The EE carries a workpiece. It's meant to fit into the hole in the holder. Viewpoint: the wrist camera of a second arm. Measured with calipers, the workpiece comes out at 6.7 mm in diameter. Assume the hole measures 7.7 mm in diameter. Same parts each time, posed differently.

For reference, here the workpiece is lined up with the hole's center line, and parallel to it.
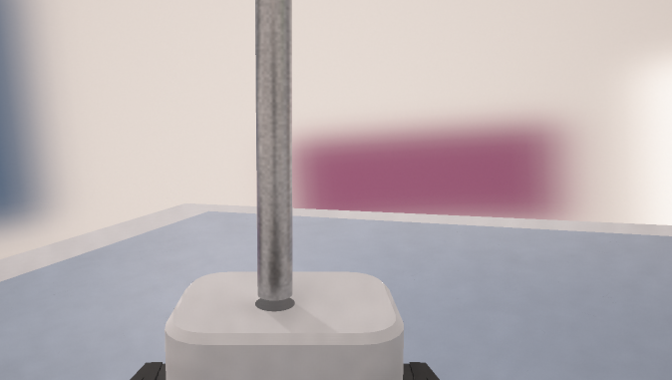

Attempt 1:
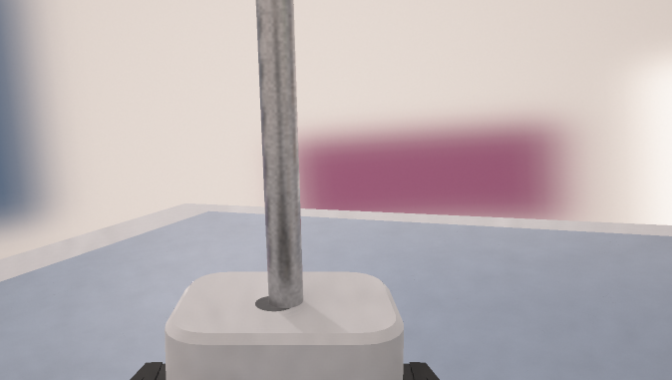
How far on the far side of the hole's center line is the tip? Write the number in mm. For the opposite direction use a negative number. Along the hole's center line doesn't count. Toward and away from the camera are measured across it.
0.4
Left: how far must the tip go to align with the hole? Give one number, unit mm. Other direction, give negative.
2.1
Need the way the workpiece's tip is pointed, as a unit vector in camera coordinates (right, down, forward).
[0.03, 0.99, 0.15]
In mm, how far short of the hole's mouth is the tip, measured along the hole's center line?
0.4 mm

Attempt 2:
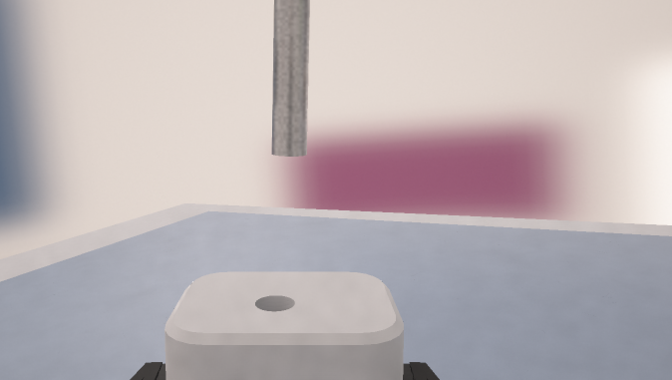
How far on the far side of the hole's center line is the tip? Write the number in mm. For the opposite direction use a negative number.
2.1
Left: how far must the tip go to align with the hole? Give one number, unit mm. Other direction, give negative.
2.8
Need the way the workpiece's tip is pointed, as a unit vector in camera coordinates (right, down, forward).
[-0.02, 0.99, 0.10]
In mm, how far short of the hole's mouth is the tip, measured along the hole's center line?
28.7 mm

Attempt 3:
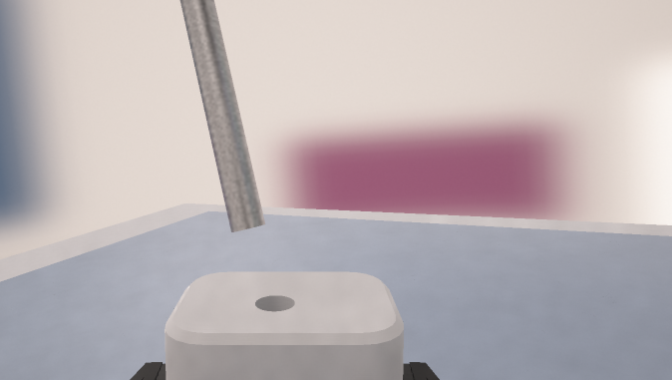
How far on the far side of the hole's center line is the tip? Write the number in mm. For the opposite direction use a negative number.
2.0
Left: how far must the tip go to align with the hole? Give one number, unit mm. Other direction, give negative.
-5.0
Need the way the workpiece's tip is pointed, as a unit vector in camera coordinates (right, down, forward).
[0.23, 0.97, -0.11]
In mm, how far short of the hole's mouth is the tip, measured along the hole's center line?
14.3 mm

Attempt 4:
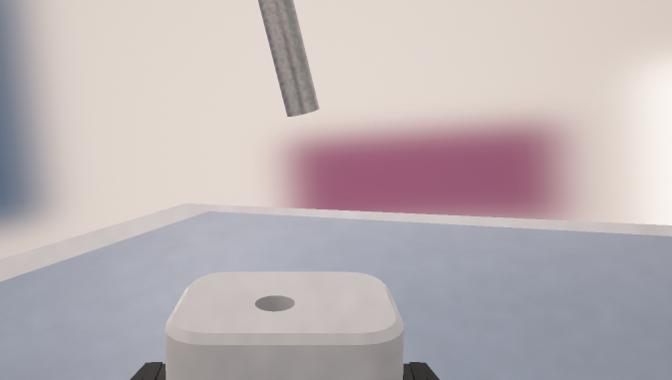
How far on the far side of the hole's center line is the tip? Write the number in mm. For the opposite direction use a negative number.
8.5
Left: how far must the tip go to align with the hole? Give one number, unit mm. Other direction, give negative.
5.7
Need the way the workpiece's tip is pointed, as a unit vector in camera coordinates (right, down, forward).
[0.24, 0.96, 0.16]
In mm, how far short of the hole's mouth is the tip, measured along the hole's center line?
36.4 mm

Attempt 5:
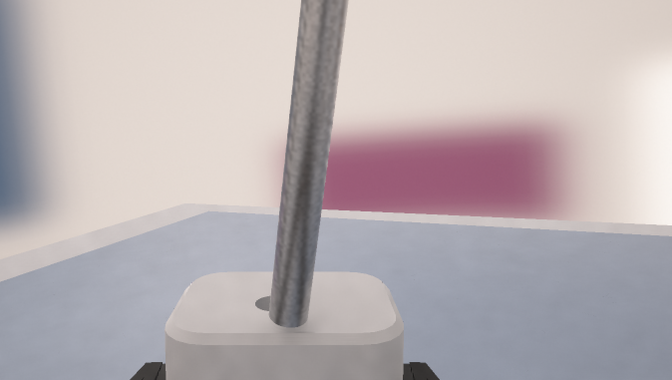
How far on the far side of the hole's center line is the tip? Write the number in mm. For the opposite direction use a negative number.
-11.4
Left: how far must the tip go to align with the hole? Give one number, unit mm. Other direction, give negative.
2.4
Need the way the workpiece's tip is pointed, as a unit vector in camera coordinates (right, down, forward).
[-0.11, 0.95, 0.30]
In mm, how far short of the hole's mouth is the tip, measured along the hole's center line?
2.6 mm

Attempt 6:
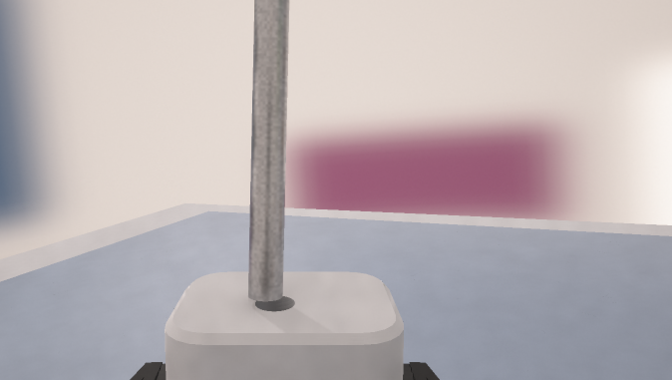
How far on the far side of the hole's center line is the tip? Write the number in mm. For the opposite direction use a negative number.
0.6
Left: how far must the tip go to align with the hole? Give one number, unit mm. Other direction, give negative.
-1.9
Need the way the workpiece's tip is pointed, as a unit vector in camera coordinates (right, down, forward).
[-0.02, 1.00, 0.02]
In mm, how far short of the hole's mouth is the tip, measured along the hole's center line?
1.2 mm
